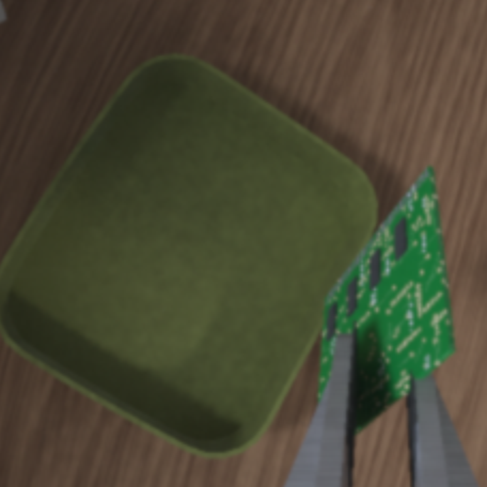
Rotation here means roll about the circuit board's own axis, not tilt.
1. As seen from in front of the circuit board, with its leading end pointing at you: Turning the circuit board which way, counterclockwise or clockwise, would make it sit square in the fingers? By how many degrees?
Clockwise, 30°
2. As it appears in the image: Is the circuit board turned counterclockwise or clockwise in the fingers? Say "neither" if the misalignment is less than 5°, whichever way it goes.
Clockwise
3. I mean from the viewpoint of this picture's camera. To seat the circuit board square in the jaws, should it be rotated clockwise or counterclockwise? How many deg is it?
Counterclockwise, 30°
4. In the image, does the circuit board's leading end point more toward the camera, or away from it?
Away
